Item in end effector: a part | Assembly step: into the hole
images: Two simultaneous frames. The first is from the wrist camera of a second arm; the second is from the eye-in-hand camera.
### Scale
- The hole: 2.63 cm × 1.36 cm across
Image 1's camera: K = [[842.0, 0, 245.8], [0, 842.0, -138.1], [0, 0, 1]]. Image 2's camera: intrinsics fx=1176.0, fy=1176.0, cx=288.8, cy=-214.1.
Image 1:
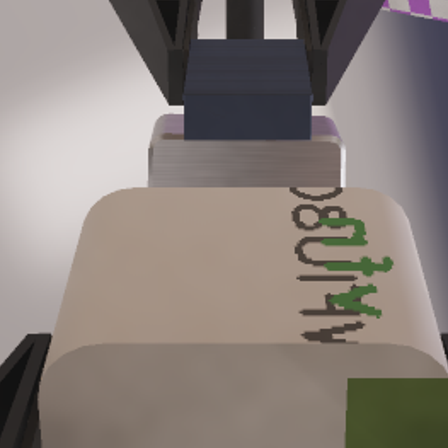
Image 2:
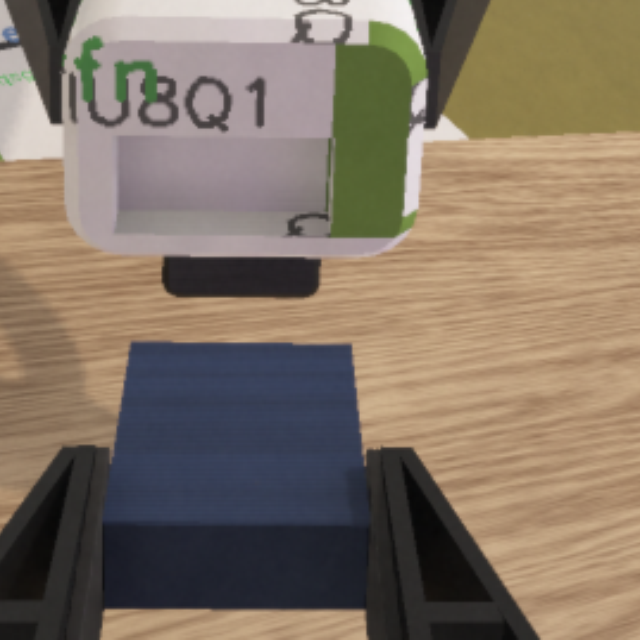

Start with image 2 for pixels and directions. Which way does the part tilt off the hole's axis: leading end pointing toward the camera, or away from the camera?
Away
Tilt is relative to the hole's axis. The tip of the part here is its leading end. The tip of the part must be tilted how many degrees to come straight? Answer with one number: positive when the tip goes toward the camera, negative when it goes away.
+2°
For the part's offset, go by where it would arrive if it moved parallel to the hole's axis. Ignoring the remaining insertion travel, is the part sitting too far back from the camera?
Yes.
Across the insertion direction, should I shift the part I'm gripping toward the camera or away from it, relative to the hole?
I should shift it toward the camera.
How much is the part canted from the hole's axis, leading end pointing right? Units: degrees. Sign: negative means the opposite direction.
0
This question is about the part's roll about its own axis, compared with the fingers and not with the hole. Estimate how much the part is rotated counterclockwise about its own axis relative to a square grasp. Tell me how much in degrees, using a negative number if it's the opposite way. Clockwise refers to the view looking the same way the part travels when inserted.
0
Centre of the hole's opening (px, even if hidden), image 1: (229, 249)
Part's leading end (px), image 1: (247, 118)
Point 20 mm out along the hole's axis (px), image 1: (231, 158)
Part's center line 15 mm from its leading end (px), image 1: (247, 74)
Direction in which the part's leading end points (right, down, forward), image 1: [0.00, 0.23, -0.97]
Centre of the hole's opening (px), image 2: (223, 186)
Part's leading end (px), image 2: (240, 379)
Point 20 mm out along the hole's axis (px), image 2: (217, 303)
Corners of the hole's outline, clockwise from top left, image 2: (112, 135), (335, 138), (330, 236), (113, 234)
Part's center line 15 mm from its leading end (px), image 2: (237, 506)
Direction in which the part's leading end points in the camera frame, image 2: [-0.02, -0.23, 0.97]
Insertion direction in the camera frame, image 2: [-0.02, -0.27, 0.96]
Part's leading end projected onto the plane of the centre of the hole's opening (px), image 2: (244, 204)
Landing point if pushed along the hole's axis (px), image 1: (248, 234)
